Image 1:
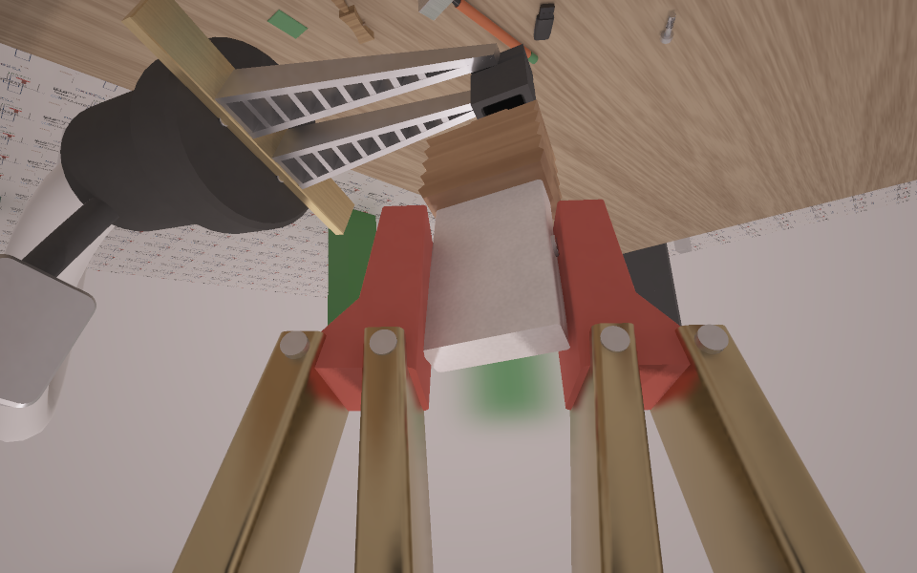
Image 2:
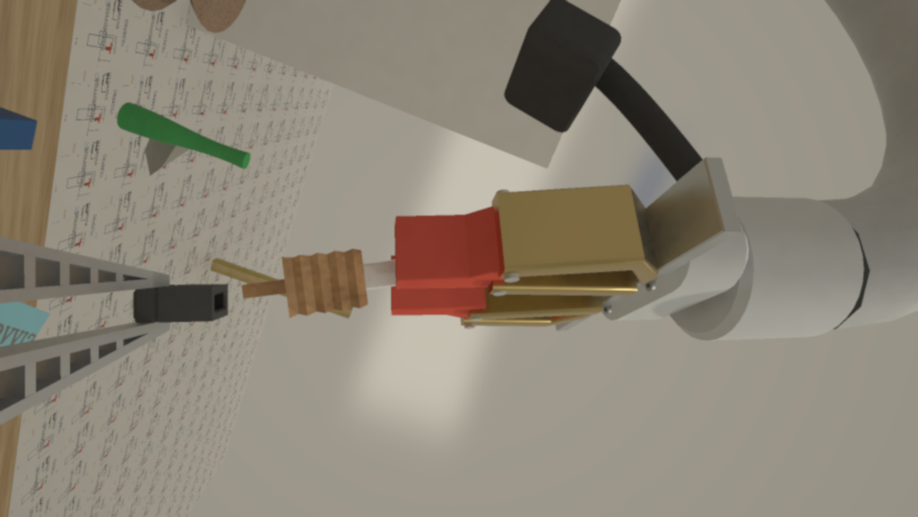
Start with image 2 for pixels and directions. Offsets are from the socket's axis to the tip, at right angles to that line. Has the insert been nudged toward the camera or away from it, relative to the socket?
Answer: Toward it
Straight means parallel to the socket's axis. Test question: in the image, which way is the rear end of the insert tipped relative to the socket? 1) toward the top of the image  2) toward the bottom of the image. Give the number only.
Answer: 1
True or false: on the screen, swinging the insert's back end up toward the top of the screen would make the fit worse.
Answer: True
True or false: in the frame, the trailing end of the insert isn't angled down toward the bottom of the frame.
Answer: True
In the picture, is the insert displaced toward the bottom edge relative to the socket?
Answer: No
